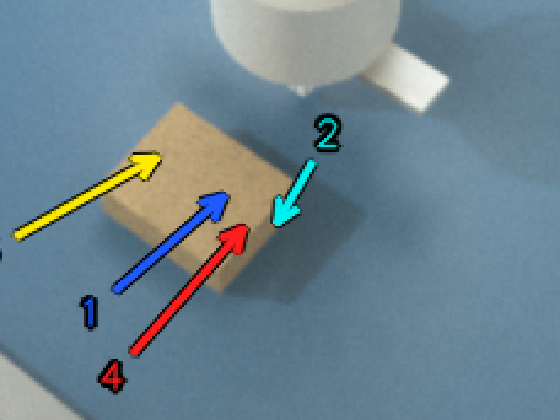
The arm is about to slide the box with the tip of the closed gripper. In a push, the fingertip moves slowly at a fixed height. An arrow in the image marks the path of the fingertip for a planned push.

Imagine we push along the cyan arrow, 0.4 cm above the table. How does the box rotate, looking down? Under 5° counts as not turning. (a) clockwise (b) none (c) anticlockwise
a
